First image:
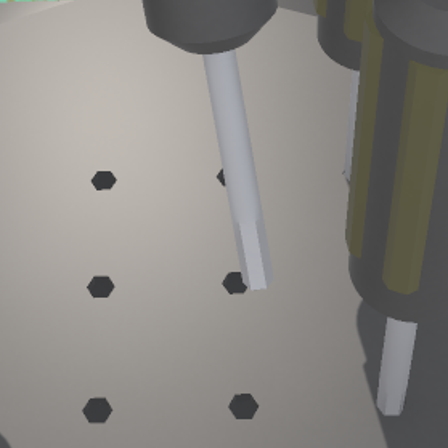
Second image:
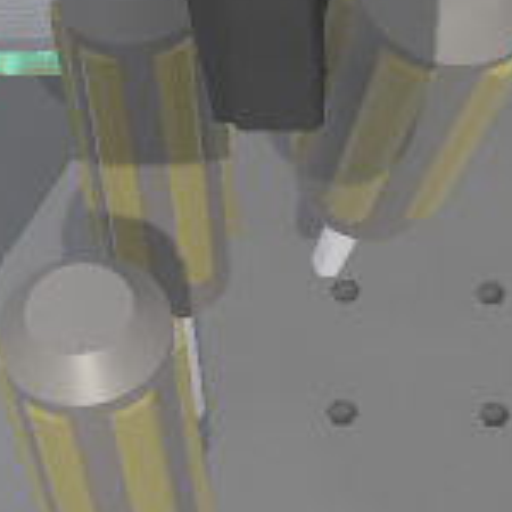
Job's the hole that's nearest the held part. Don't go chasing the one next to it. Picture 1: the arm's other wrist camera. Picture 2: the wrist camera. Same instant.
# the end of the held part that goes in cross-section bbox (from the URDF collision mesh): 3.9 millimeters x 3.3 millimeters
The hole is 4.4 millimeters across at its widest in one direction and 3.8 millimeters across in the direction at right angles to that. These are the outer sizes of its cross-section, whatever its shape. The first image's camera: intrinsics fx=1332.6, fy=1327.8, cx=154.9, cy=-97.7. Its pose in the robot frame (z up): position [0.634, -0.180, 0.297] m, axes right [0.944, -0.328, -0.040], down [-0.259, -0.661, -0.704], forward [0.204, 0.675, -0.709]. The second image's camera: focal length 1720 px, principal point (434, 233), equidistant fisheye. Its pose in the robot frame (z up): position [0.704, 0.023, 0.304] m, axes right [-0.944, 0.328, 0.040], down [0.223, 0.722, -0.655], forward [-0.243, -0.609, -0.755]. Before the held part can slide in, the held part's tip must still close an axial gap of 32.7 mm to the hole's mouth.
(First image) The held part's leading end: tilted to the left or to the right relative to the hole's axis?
Right

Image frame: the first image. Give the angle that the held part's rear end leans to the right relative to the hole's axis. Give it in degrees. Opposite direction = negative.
-9

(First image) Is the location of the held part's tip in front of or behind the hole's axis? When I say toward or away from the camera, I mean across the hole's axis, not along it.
In front

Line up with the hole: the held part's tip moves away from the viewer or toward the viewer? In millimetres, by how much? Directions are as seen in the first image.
1.1 mm away

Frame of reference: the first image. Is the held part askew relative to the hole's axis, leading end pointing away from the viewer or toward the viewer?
Toward

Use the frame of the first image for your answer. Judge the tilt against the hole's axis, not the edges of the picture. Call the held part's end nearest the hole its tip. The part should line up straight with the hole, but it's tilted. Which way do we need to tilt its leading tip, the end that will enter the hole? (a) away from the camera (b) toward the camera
a
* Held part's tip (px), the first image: (258, 282)
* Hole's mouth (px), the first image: (243, 406)
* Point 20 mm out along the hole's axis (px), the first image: (243, 329)
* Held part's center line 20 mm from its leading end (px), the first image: (234, 143)
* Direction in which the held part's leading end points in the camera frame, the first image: [0.17, 0.93, 0.34]
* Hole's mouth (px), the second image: (342, 412)
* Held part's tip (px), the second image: (327, 262)
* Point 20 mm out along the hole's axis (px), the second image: (341, 330)
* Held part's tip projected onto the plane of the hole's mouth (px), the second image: (329, 403)
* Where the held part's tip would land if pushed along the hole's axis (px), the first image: (256, 414)

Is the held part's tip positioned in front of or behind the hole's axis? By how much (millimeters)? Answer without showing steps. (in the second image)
1.3 mm behind

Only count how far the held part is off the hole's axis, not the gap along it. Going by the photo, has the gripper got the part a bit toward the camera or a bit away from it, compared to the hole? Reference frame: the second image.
A bit away from the camera, 1.3 mm.

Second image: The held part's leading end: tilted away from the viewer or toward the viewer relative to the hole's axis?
Away

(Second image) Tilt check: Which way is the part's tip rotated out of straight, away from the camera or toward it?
The tip is rotated 21° away from the camera.
